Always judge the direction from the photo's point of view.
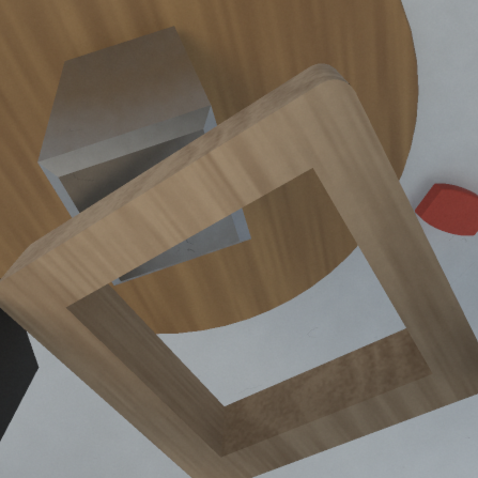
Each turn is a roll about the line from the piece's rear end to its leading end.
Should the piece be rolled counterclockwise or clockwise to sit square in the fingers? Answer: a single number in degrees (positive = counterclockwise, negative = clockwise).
-31
